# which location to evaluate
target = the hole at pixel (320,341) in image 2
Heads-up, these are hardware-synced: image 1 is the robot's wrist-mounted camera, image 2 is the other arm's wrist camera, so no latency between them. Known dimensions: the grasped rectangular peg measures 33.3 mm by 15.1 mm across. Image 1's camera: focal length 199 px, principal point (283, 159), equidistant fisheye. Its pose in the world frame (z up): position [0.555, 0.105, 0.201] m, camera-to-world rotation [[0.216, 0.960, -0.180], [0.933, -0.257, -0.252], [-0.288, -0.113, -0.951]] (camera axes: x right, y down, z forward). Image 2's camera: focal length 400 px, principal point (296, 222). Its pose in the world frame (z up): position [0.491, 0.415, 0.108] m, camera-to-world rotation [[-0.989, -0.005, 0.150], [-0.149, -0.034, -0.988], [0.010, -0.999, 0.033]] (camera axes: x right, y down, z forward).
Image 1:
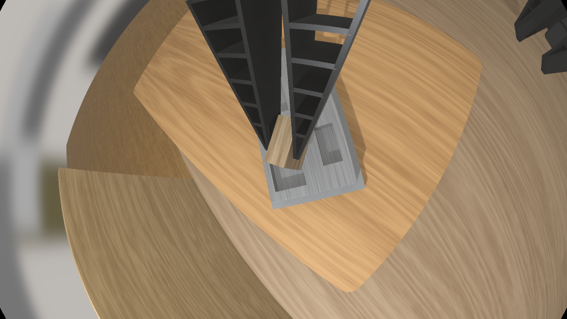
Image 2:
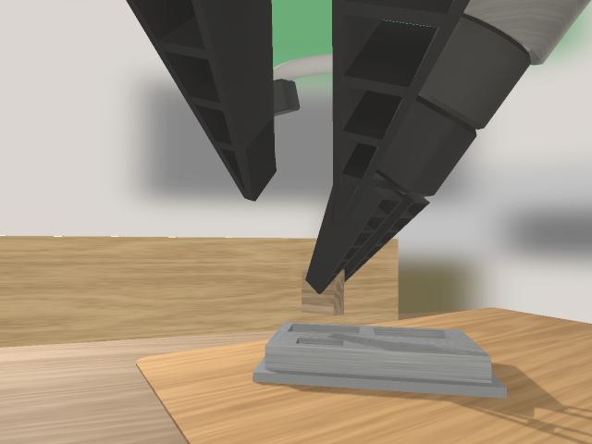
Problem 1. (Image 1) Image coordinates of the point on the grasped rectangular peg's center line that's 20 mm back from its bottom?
(289, 144)

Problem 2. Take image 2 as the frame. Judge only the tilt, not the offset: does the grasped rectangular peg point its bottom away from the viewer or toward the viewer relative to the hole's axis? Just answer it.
Toward

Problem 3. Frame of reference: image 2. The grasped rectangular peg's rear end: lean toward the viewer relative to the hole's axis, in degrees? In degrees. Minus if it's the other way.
-6

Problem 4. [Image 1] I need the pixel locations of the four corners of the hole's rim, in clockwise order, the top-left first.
(313, 127), (332, 122), (342, 160), (323, 165)

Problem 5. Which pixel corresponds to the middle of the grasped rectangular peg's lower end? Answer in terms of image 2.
(322, 313)

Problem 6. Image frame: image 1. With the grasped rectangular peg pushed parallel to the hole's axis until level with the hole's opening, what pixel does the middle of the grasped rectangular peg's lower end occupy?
(302, 151)

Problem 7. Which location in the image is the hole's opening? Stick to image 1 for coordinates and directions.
(328, 143)

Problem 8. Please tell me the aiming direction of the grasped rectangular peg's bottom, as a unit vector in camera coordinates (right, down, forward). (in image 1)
[0.38, 0.09, 0.92]

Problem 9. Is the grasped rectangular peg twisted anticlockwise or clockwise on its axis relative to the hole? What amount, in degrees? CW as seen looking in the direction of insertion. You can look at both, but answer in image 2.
Clockwise, 31 degrees

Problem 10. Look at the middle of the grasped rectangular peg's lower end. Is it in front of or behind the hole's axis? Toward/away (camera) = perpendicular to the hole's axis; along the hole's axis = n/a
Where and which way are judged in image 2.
Behind

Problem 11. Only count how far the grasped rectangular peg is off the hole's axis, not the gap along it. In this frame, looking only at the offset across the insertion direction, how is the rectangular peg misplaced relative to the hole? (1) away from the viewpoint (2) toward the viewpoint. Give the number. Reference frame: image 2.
1

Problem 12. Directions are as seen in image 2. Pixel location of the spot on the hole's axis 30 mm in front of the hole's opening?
(320, 302)

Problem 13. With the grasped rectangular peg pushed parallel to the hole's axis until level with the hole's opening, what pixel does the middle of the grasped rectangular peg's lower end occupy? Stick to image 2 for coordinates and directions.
(322, 333)

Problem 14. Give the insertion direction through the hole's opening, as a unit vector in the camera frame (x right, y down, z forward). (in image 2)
[-0.01, 1.00, -0.03]

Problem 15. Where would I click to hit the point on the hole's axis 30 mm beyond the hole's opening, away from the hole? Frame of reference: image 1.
(325, 136)

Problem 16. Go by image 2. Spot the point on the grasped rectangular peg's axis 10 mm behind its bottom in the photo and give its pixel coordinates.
(322, 301)

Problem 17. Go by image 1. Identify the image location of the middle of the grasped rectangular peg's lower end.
(298, 148)

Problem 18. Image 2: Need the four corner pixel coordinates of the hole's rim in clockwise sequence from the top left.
(298, 337), (343, 339), (342, 345), (295, 343)

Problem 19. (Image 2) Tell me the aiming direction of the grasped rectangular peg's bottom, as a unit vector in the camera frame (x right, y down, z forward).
[-0.03, 0.99, -0.13]

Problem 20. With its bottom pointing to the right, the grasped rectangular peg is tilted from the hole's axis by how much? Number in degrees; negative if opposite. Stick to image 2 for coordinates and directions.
-1

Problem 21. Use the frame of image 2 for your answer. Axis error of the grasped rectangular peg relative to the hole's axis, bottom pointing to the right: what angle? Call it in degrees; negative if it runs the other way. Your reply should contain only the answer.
-1
